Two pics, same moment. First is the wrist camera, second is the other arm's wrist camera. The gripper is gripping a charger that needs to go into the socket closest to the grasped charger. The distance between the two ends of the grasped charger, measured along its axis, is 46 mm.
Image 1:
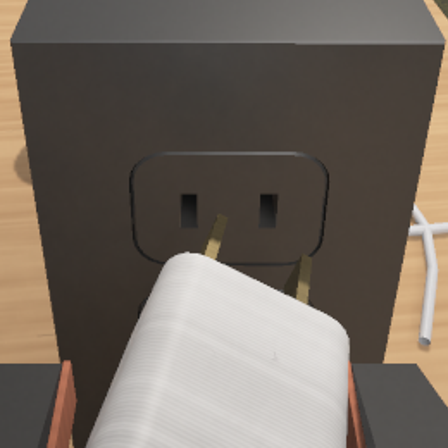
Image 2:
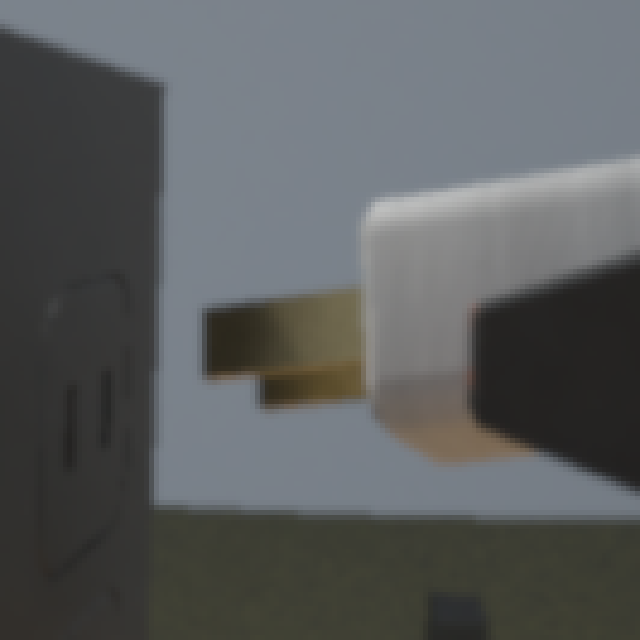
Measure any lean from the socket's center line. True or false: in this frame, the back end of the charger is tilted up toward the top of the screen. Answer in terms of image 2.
True

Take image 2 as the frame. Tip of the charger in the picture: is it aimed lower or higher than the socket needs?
lower

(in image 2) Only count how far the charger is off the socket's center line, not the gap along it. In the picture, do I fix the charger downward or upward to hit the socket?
Fix it downward in the picture.

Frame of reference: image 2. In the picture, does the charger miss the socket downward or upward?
It misses upward in the picture.

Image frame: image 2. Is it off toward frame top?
Yes

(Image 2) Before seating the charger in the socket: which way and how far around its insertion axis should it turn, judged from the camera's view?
counterclockwise 20.2°

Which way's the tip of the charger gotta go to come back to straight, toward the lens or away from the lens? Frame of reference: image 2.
Toward

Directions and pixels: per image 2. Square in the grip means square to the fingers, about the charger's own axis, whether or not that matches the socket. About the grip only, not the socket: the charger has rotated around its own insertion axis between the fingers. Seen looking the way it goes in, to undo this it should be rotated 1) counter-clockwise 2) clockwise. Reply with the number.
1

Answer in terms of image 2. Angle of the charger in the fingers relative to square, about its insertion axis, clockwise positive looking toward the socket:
+21.4°

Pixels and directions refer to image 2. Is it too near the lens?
No

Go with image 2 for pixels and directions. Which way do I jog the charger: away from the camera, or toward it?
toward

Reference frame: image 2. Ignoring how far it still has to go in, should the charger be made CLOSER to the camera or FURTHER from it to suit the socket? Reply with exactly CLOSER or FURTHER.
CLOSER
